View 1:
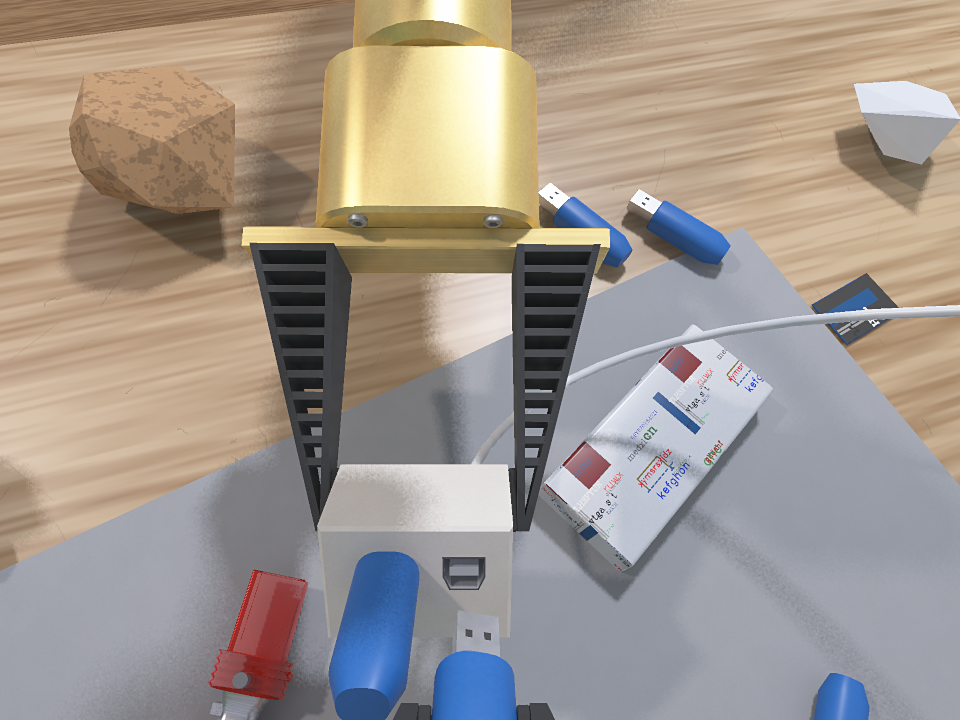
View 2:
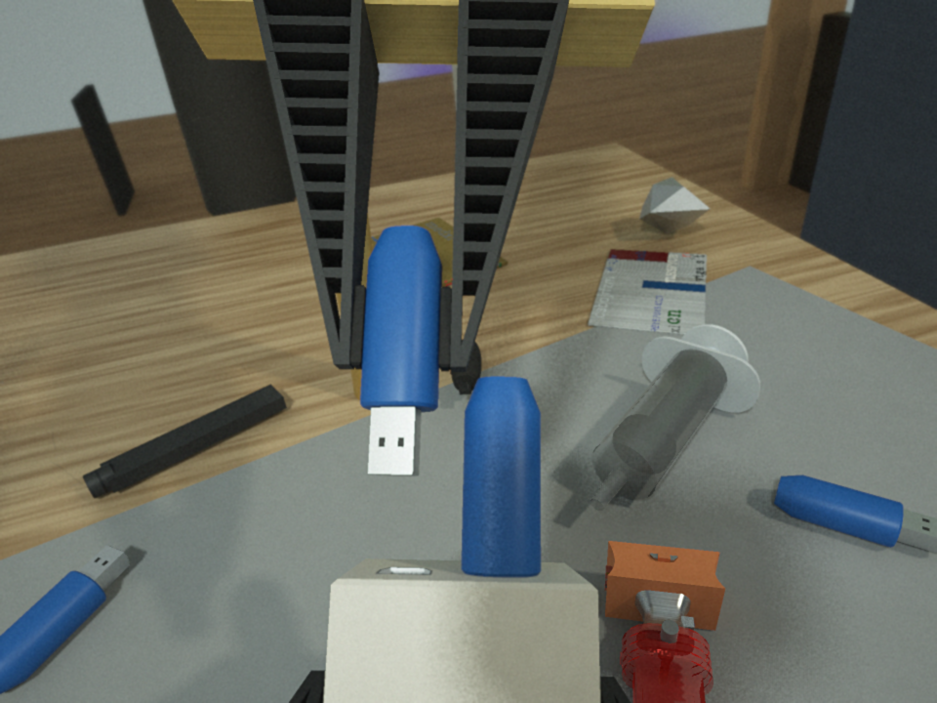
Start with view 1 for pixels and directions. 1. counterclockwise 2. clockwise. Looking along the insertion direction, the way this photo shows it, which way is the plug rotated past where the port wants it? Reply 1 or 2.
2
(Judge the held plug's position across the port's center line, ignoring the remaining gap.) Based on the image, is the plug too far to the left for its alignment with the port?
No
